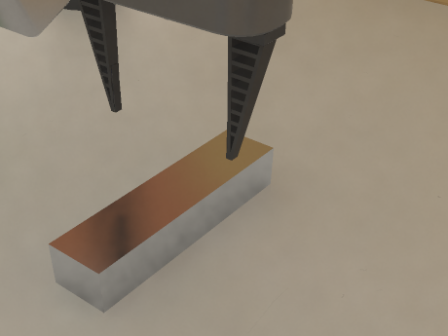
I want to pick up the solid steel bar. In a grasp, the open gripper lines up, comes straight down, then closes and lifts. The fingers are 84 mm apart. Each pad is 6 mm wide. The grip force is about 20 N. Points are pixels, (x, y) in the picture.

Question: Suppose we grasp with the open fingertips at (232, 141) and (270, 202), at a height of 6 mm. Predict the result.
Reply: It slips out as the fingers close.
